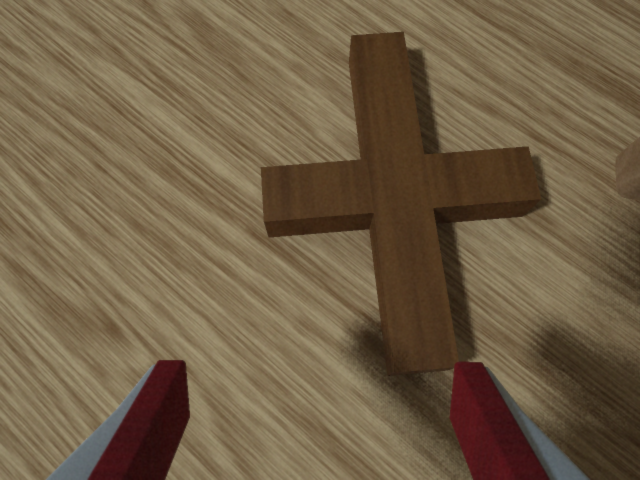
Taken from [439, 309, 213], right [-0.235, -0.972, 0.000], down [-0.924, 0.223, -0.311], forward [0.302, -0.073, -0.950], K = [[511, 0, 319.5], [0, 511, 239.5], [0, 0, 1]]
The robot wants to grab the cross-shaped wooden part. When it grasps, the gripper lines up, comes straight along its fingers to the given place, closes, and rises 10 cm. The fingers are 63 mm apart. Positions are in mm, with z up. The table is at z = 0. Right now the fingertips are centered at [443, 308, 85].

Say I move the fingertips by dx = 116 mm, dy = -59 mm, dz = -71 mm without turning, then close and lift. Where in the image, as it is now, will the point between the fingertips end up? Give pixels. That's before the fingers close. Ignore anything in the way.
[387, 102]

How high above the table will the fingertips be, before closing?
14 mm

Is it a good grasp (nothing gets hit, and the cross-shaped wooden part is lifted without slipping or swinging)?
Yes.

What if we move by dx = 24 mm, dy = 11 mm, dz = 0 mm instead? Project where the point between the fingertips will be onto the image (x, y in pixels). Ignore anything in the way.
[254, 302]

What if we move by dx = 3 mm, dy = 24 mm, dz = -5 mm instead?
[220, 401]
